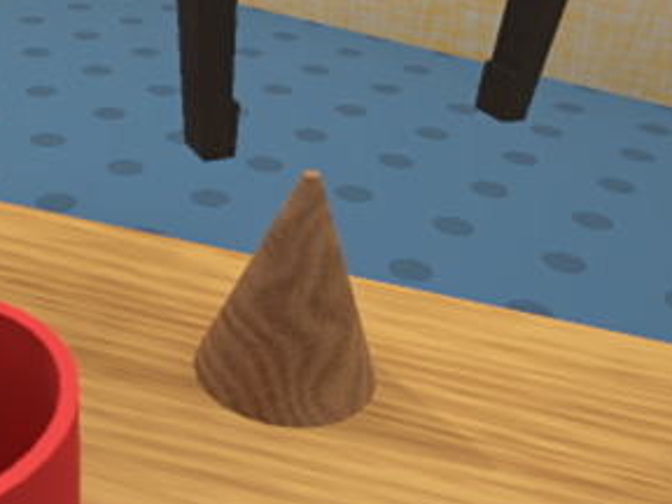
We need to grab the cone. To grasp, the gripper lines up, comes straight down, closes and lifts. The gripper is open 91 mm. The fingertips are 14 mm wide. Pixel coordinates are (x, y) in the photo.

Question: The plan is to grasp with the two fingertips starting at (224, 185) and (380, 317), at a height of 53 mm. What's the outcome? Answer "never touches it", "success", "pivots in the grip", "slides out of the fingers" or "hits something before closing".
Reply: success
